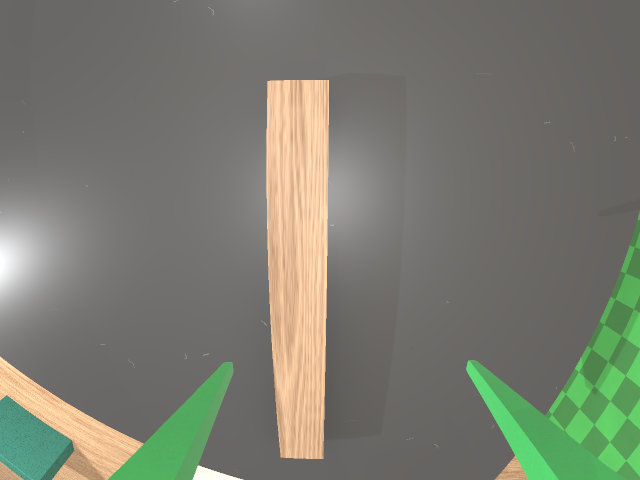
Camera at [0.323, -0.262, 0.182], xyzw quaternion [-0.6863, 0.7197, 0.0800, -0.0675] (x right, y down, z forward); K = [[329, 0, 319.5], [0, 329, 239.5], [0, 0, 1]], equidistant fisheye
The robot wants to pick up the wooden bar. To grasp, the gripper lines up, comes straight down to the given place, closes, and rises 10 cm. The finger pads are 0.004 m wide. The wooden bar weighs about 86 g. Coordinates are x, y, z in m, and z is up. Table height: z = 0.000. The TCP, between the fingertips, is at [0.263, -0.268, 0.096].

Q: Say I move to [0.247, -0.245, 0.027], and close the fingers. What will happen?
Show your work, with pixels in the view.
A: Open fingertips: [229, 319] and [372, 322]
Their height above the table: 0.027 m
Way in: clear.
Between the pads: nothing. They close 0.007 m short of it.
Answer: The fingers miss it, and close on air.

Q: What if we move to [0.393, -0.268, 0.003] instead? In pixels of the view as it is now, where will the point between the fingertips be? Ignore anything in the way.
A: [329, 48]

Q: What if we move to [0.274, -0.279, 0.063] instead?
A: [375, 298]
